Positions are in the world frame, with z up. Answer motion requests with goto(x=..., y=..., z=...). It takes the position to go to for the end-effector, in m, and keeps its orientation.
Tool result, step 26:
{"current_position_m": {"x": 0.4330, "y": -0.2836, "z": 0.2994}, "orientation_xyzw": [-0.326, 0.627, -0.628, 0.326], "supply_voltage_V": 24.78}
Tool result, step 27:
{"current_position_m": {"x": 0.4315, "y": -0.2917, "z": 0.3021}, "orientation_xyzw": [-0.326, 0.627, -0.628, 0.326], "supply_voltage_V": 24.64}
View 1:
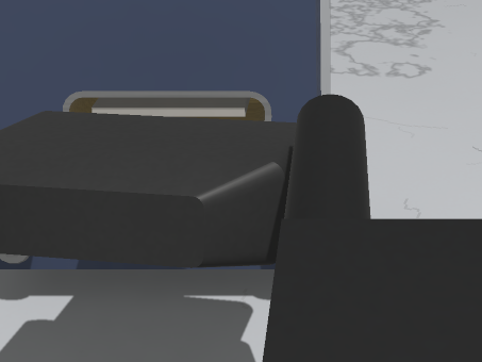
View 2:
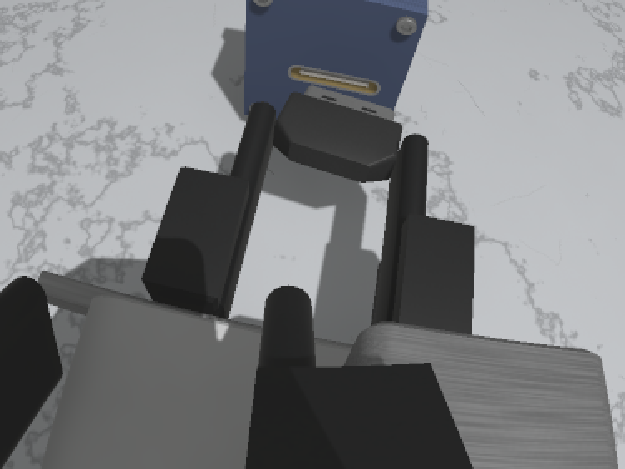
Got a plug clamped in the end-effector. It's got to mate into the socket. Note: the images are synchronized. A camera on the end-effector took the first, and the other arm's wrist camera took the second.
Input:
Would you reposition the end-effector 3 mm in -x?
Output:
goto(x=0.4285, y=-0.2917, z=0.3021)
